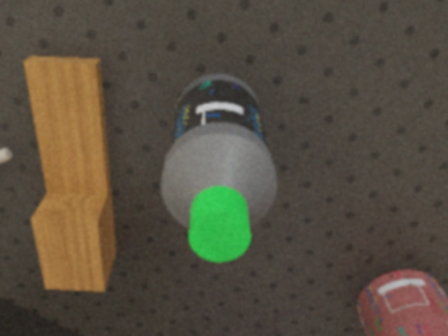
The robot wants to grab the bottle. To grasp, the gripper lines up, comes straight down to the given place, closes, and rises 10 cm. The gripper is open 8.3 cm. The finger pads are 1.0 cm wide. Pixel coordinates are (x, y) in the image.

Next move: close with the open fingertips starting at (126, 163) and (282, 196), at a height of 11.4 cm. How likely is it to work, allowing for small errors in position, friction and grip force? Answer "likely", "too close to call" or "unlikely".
too close to call
